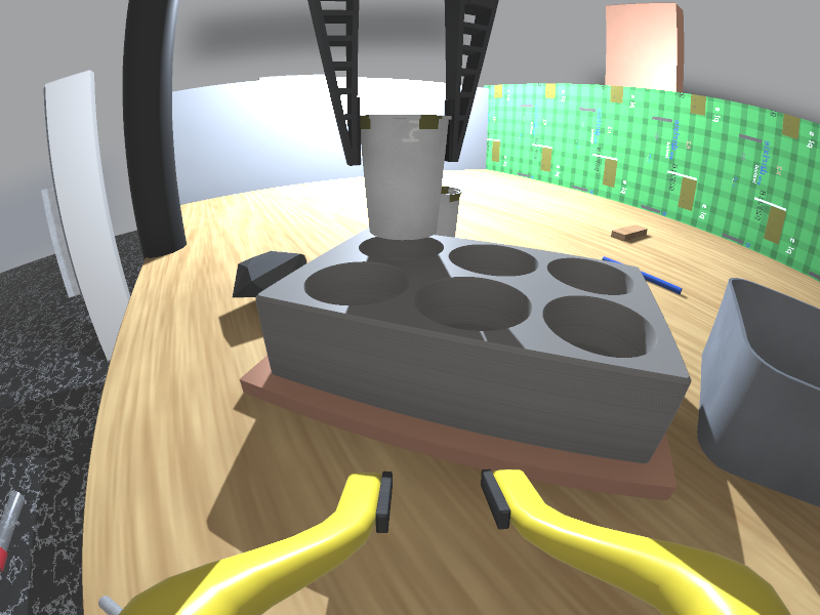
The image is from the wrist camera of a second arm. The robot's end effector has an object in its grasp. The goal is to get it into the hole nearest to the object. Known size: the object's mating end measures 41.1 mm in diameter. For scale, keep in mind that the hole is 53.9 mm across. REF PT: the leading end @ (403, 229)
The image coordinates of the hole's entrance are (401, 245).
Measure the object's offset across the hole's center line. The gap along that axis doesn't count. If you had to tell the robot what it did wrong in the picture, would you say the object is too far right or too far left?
I'd say it's too far right.
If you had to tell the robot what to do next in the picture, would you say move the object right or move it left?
I'd say move it left.
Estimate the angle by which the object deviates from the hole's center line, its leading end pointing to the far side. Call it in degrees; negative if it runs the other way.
0.6
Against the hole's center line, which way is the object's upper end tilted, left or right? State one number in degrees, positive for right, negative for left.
0.3
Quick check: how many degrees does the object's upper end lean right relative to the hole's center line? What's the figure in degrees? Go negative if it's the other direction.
0.3
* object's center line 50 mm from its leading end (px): (403, 147)
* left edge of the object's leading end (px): (369, 229)
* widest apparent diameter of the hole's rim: 85 px
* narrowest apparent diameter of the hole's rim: 27 px
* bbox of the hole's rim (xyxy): [358, 233, 443, 260]
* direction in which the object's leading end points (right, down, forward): [-0.01, 0.88, 0.48]
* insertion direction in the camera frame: [0.00, 0.88, 0.47]
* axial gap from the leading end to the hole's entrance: 11.6 mm
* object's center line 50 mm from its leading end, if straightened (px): (403, 147)
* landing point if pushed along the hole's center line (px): (403, 247)
